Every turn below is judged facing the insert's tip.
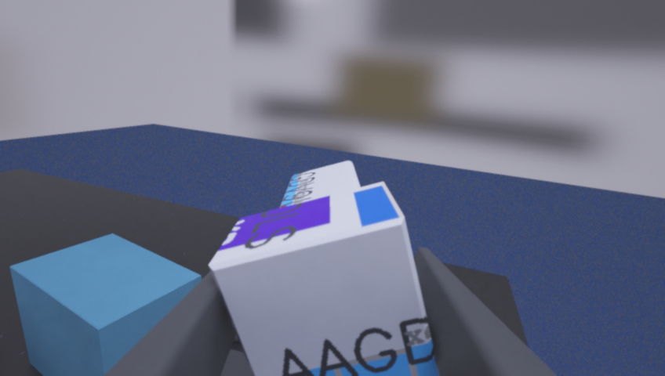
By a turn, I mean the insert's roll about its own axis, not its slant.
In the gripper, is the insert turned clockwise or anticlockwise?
clockwise
